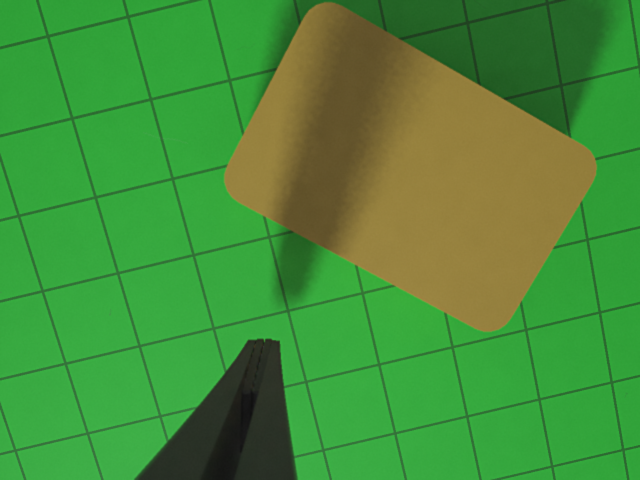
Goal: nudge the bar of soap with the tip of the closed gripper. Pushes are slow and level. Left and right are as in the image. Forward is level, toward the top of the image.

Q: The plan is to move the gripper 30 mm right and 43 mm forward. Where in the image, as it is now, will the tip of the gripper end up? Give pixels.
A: (373, 208)

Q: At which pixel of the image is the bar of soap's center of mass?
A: (403, 173)

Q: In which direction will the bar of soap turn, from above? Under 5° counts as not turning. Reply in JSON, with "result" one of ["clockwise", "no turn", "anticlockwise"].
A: {"result": "no turn"}

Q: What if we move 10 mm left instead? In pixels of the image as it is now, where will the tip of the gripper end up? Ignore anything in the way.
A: (226, 363)

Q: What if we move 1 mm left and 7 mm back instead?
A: (260, 387)
